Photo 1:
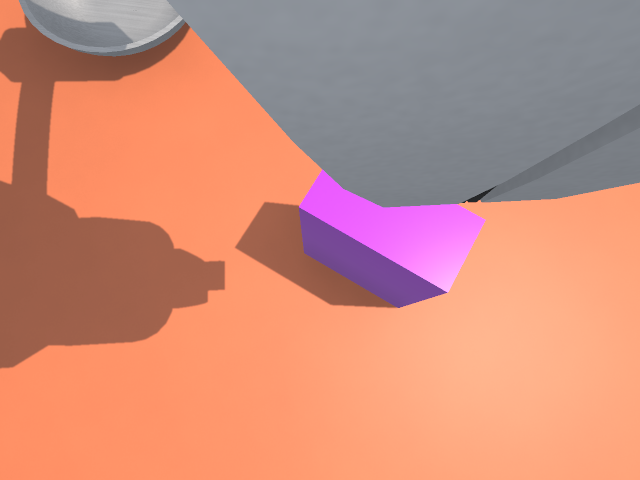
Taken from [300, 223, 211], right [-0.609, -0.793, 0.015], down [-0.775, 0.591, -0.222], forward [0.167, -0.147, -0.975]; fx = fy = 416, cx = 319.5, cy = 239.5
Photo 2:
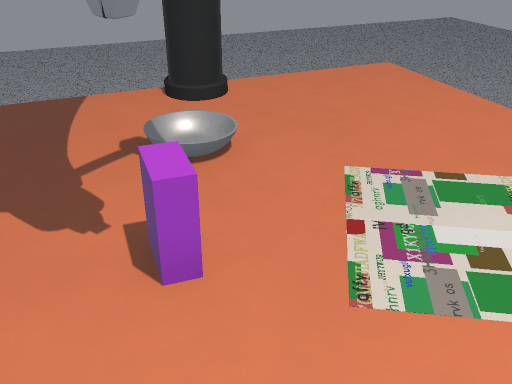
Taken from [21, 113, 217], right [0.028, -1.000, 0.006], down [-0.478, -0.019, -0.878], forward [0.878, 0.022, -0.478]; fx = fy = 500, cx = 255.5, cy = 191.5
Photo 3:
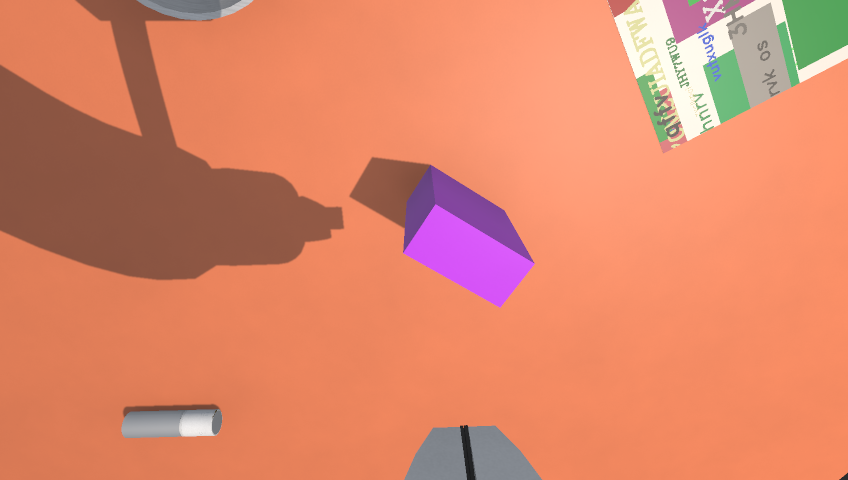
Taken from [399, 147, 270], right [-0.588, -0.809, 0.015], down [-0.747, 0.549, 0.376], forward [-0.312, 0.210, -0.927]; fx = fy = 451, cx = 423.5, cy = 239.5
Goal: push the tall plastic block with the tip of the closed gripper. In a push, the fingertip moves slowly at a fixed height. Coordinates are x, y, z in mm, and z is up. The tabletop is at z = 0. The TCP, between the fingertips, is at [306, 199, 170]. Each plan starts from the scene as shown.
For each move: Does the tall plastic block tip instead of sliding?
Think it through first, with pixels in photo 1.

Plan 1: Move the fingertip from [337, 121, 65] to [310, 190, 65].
Center of mass: [374, 240]
Path: [461, 95] to [370, 254]
The push is 65 mm up, and the edge of the base is 14 mm past the center of mass.
Tipping takes table friction over about 0.2, and most tables have more.
Answer: Yes.

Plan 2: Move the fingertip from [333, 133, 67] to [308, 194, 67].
Center of mass: [374, 240]
Path: [448, 116] to [365, 263]
The push is 67 mm up, and the edge of the base is 14 mm past the center of mass.
Tipping takes table friction over about 0.2, and most tables have more.
Answer: Yes.

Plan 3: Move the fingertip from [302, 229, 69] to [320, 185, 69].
Center of mass: [374, 240]
Path: [295, 339] to [364, 221]
The push is 69 mm up, and the edge of the base is 15 mm past the center of mass.
Tipping takes table friction over about 0.2, and most tables have more.
Answer: Yes.

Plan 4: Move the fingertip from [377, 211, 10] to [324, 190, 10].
Center of mass: [374, 240]
Path: [240, 197] to [337, 253]
The push is 10 mm up, and the edge of the base is 28 mm past the center of mass.
Tipping takes table friction over about 2.8, and most tables have less.
Answer: No.
